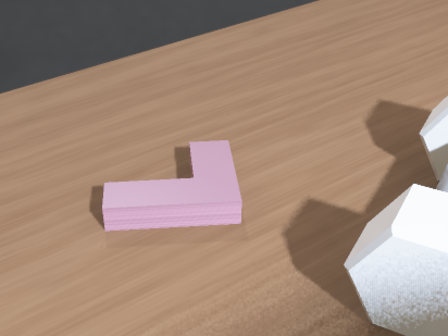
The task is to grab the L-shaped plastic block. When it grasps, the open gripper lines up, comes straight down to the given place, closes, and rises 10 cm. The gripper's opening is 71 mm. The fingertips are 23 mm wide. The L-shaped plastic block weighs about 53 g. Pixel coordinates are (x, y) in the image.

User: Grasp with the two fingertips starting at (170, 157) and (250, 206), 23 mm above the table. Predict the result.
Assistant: The fingers miss it, and close on air.
